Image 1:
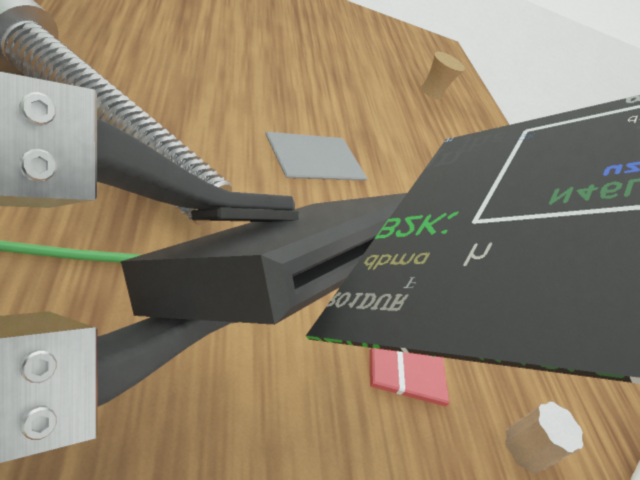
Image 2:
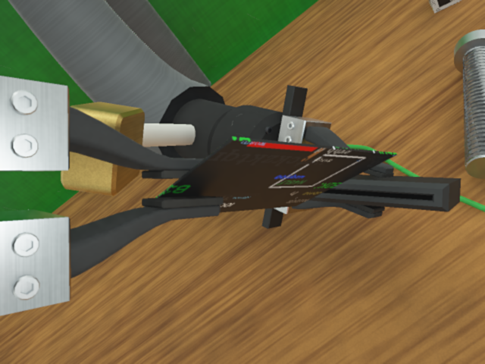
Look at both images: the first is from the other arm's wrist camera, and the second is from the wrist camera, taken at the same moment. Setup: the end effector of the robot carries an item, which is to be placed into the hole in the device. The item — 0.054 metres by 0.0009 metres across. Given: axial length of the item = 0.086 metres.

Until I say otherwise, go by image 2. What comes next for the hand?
Tilt the item's back end 5° toward the bottom of the picture and 10° nearer to the camera, pivoting on its tip. Twist it 27° clockwise, as seen from its back end. Shift the item 6.7 mm toward the bottom of the picture and 5.7 mm nearer to the camera. Then push it straight in.

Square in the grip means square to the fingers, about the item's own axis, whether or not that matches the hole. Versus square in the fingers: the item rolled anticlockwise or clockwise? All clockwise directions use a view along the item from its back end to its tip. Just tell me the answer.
anticlockwise
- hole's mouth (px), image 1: (378, 242)
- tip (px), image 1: (387, 223)
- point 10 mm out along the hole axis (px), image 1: (424, 240)
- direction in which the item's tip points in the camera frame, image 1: [-0.68, 0.06, 0.73]
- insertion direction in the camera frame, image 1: [-0.81, 0.05, 0.59]
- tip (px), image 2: (341, 182)
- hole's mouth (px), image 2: (362, 193)
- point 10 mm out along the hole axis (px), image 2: (354, 195)
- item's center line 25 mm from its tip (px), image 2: (305, 183)
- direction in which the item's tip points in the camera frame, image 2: [0.72, -0.01, 0.69]
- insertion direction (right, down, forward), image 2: [0.58, -0.06, 0.81]
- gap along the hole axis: 6.5 mm
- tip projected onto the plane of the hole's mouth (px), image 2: (346, 181)
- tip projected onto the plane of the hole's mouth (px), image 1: (356, 225)
